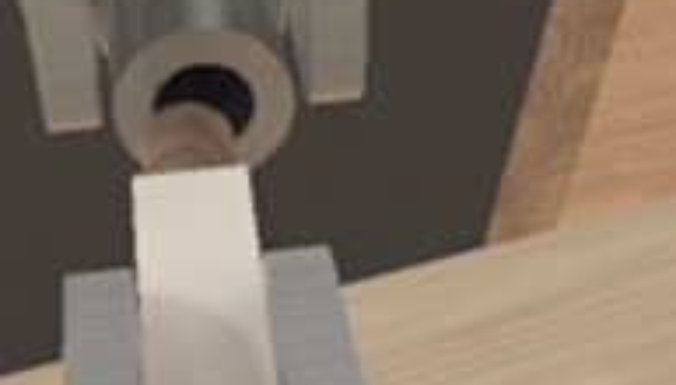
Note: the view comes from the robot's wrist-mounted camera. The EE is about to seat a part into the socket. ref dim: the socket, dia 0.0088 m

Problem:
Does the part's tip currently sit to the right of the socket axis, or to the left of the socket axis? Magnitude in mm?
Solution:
1.8 mm left

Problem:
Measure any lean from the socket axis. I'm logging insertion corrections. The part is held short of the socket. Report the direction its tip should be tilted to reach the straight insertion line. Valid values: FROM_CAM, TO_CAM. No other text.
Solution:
TO_CAM

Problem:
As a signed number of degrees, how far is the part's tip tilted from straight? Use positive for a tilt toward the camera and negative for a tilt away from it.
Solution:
-4°

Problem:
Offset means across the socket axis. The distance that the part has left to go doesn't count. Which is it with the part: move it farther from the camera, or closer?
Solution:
Move it closer to the camera, 3.0 mm.

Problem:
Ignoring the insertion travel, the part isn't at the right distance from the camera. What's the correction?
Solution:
Bring it closer to the camera.
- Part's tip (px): [187, 142]
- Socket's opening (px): [204, 107]
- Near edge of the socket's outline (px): [198, 62]
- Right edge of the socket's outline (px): [255, 100]
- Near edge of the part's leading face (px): [182, 102]
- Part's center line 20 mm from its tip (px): [200, 272]
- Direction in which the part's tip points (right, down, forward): [-0.07, -0.61, 0.79]
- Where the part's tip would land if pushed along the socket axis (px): [187, 139]
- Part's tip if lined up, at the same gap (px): [204, 109]
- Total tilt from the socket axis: 4°
